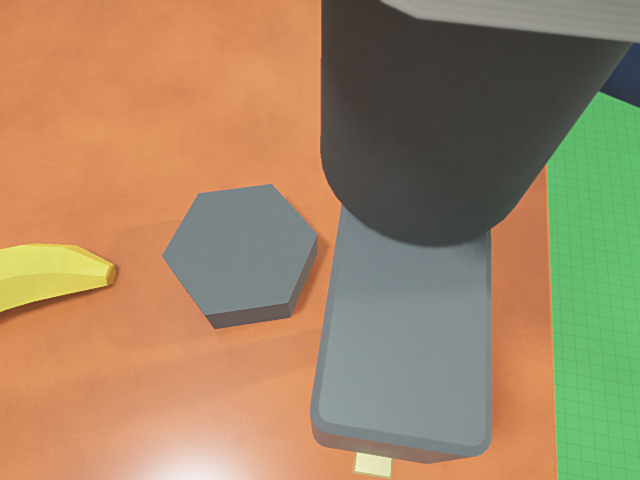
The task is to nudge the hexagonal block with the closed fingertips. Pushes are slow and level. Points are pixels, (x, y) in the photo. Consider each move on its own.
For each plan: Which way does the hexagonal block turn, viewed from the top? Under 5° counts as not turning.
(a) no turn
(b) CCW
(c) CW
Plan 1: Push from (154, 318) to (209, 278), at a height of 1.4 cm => a
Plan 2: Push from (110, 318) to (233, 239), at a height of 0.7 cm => c
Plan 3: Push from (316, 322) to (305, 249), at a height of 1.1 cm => b
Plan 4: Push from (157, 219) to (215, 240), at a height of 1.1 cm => a
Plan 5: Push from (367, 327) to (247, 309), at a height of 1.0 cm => c
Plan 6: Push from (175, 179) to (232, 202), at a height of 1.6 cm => c
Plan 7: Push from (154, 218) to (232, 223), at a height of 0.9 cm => c
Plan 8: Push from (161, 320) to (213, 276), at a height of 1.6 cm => a
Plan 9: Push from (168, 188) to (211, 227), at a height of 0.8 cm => a
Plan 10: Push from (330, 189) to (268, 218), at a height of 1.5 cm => b
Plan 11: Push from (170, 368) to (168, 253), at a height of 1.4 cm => c
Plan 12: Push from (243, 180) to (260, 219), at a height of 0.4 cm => c
